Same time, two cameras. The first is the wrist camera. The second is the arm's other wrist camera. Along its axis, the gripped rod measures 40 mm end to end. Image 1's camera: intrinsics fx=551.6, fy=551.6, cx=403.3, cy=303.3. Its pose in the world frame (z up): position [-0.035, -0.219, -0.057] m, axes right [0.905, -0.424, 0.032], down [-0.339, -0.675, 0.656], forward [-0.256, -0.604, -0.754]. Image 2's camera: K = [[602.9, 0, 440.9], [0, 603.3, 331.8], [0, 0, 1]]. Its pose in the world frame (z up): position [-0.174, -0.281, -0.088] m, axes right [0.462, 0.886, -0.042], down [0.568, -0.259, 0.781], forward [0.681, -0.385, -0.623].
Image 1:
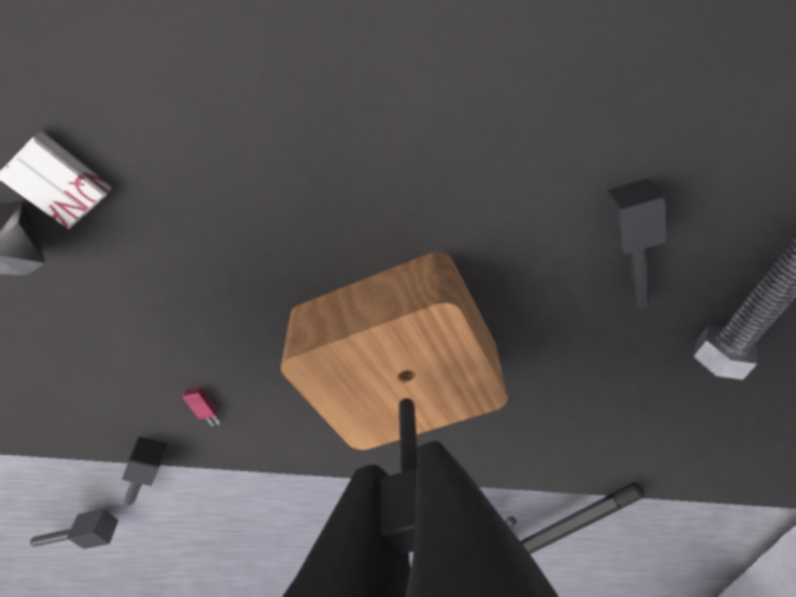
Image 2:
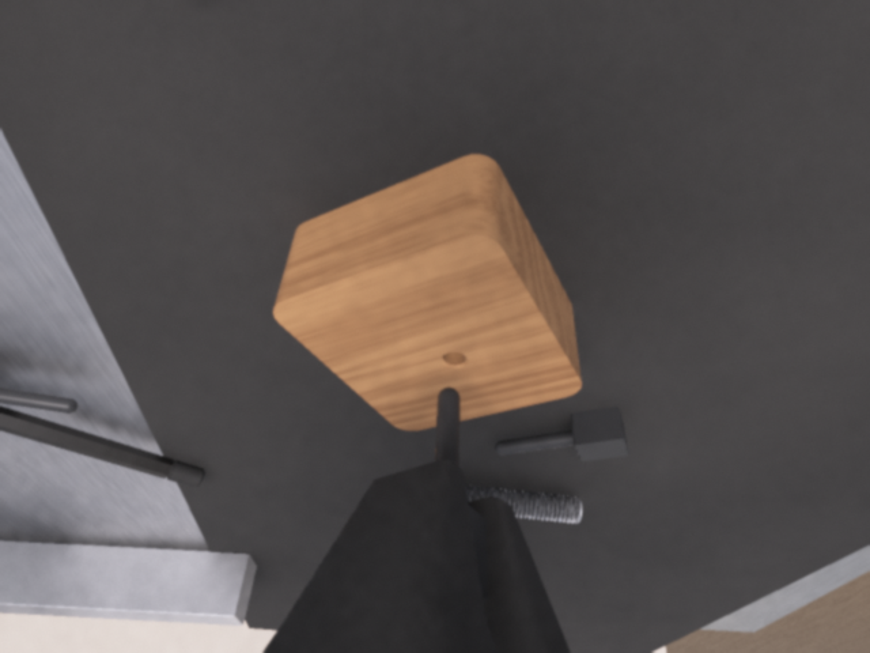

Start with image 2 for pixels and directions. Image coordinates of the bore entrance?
(454, 360)

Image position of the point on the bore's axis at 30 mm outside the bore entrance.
(449, 495)

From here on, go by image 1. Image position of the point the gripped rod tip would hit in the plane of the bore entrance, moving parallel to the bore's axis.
(405, 379)

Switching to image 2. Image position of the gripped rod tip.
(449, 389)

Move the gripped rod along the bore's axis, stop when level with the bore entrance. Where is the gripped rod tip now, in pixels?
(450, 358)

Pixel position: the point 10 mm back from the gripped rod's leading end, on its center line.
(447, 432)

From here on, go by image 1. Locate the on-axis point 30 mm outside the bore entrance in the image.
(411, 469)

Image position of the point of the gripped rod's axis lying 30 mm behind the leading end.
(411, 499)

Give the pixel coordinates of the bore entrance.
(407, 377)

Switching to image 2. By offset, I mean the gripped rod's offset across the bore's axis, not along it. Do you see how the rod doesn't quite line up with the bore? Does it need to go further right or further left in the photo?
It needs to go further right.

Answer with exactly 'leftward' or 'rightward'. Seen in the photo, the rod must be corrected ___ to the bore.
rightward

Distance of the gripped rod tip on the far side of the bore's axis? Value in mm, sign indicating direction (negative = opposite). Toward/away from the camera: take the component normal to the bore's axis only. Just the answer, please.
0

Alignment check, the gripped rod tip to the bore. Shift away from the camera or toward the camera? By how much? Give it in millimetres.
0 mm

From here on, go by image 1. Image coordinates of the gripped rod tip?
(406, 399)
